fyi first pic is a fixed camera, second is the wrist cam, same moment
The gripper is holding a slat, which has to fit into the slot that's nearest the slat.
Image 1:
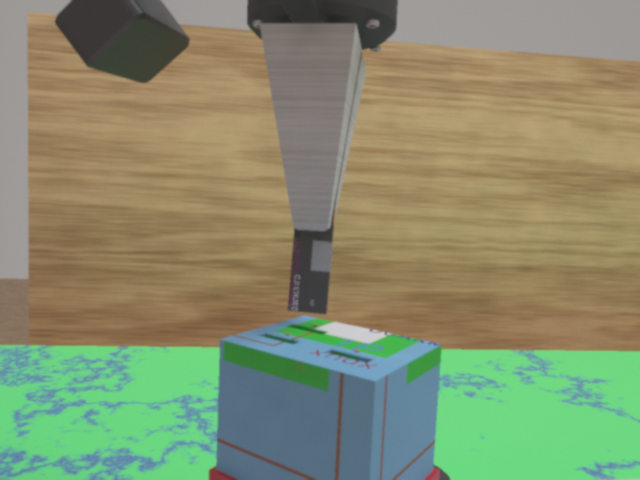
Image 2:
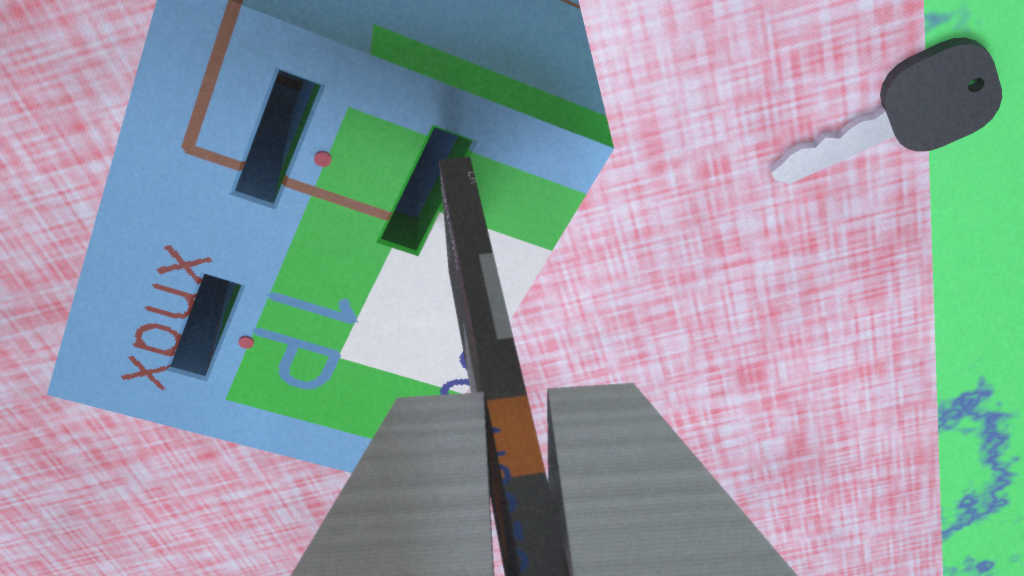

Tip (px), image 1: (307, 312)
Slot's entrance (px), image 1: (307, 328)
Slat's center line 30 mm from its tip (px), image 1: (313, 240)
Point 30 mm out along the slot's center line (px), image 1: (310, 256)
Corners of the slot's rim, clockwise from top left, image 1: (286, 326), (293, 324), (328, 331), (321, 334)
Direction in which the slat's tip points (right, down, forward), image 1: [-0.08, 1.00, -0.01]
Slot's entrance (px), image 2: (425, 193)
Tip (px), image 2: (458, 215)
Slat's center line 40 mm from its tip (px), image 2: (514, 483)
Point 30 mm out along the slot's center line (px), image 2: (422, 364)
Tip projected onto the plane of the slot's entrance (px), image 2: (457, 186)
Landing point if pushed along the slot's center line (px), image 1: (306, 326)

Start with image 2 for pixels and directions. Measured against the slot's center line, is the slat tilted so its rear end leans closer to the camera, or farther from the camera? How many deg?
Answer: Farther, 1°

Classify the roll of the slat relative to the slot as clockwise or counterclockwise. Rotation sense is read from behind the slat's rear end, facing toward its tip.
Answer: Counterclockwise

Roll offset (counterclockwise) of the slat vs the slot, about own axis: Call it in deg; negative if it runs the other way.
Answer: 27

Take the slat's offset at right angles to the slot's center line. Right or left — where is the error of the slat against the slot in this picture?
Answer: Right

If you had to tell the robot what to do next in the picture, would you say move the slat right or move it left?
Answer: I'd say move it left.

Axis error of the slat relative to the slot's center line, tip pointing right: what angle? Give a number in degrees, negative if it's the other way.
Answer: -6

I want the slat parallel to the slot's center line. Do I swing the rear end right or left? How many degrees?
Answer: Left, 6°

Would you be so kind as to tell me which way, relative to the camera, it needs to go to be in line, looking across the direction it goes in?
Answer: Away from the camera

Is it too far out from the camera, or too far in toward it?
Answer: Too far in toward the camera, 1.1 mm.

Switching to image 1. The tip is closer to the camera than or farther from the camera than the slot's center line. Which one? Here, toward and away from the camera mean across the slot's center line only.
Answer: Farther
